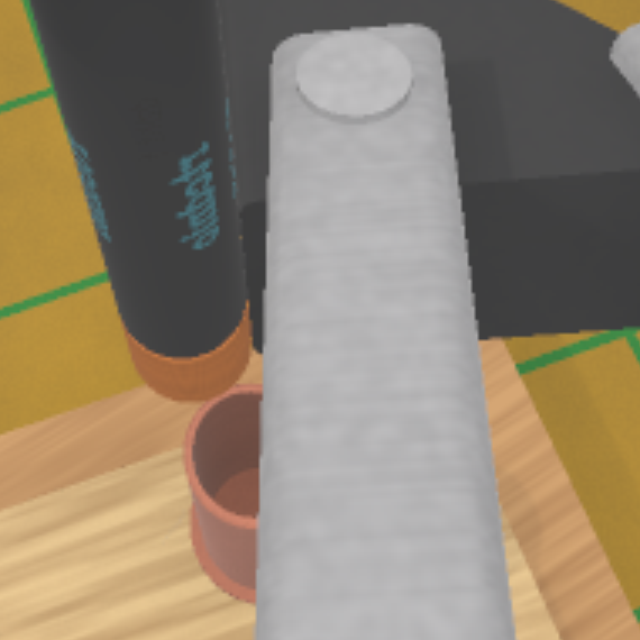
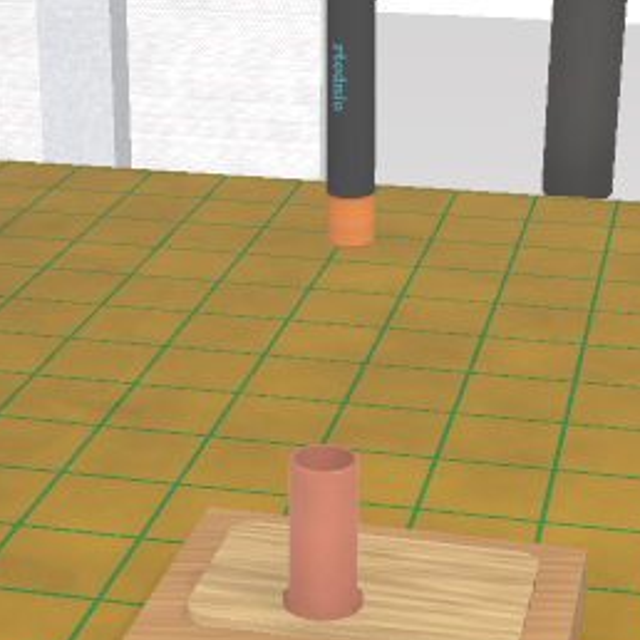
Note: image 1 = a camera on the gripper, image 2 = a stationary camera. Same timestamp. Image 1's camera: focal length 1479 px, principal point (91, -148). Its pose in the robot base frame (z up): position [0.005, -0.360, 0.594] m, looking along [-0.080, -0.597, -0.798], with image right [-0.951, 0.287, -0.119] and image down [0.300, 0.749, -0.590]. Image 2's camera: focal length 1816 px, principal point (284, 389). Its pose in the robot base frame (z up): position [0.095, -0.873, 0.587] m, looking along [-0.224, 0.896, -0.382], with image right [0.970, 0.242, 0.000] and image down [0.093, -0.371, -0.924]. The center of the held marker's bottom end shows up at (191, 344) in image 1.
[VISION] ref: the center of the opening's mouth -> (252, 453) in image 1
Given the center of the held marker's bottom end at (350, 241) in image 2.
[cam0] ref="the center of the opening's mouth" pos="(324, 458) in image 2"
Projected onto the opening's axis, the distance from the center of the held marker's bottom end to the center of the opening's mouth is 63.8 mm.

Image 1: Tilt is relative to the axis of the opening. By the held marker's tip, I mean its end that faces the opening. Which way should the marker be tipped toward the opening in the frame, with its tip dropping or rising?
rising
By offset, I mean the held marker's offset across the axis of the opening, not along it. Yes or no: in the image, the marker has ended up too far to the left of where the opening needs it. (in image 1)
Yes
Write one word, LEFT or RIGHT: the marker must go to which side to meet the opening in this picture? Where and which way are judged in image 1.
RIGHT
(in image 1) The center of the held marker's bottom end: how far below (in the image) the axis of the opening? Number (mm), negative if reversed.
5
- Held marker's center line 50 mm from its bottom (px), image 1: (148, 124)
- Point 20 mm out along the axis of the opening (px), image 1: (247, 413)
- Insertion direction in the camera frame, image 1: [0.12, 0.59, 0.80]
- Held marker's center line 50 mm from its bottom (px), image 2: (351, 59)
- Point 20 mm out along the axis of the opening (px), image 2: (324, 393)
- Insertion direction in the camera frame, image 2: [0.00, 0.92, 0.38]
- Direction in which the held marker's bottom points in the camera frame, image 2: [0.01, 0.91, 0.41]
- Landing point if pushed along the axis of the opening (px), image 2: (347, 455)
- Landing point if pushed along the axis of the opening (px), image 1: (220, 490)
